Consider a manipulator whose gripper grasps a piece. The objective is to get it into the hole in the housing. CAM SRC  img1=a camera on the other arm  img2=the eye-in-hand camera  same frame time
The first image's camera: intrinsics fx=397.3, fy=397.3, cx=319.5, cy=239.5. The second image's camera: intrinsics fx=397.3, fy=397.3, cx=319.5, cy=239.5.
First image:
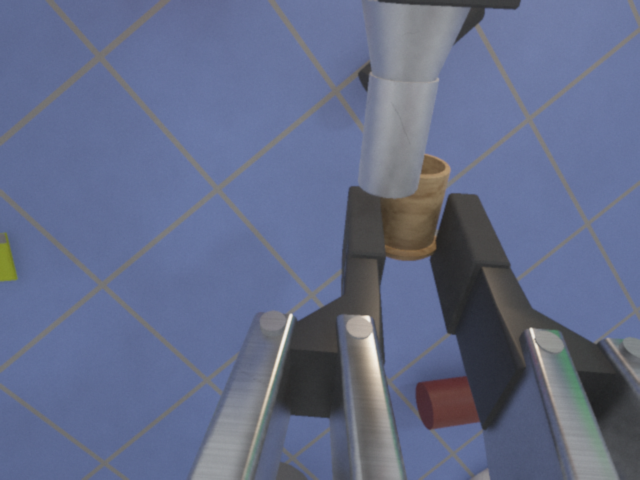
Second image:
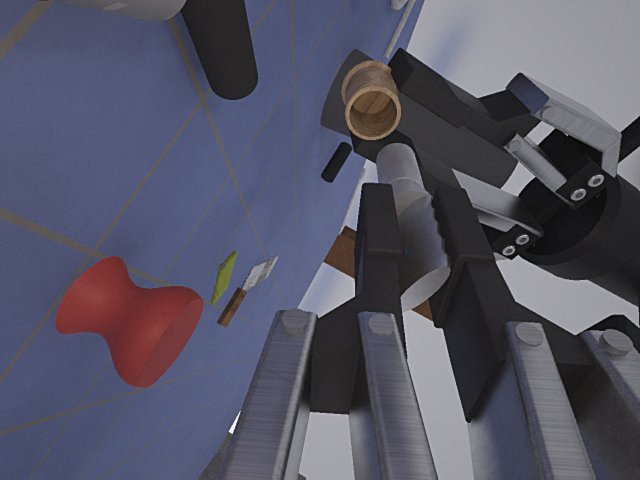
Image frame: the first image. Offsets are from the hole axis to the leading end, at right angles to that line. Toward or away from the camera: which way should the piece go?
Away from the camera

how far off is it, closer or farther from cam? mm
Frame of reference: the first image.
closer, 18.4 mm

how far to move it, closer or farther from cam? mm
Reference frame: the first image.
farther, 18.4 mm

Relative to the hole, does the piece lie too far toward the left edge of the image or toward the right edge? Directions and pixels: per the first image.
It lies too far toward the left edge.

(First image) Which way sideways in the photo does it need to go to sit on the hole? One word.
right
